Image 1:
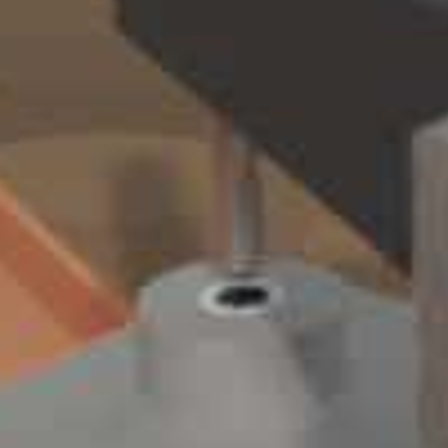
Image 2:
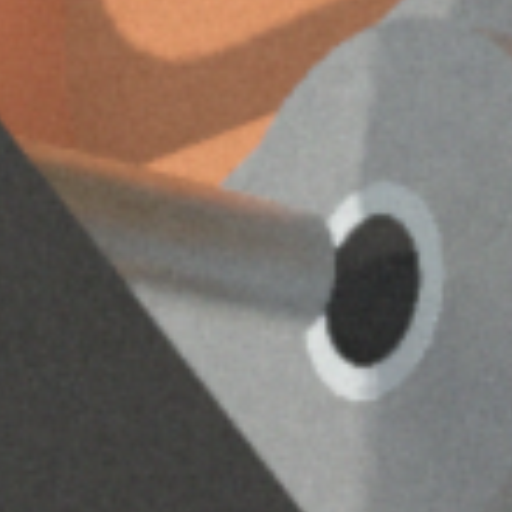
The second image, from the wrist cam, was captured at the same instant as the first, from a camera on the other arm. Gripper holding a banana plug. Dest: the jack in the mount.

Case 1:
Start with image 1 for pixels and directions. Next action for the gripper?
It's lined up and straight, so guide it straight in.
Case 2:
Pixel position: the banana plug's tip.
[242, 271]
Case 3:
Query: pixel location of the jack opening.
[242, 297]
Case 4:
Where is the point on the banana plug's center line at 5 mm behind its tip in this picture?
[239, 213]
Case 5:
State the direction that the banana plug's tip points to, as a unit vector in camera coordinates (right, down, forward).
[0.08, 0.89, 0.45]
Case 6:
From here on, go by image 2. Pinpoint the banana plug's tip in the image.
[311, 277]
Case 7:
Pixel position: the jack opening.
[371, 290]
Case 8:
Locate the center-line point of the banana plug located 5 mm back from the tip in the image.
[168, 242]
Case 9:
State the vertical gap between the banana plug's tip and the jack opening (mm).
2 mm
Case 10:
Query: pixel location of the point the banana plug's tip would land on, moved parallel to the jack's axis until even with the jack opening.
[374, 292]
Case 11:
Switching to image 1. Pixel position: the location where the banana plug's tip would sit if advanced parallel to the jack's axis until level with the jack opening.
[244, 297]
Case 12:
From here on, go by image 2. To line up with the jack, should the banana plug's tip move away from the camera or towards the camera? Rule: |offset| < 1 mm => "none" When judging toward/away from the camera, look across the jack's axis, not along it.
none
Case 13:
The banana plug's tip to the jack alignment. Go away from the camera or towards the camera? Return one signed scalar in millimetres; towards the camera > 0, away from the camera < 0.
0
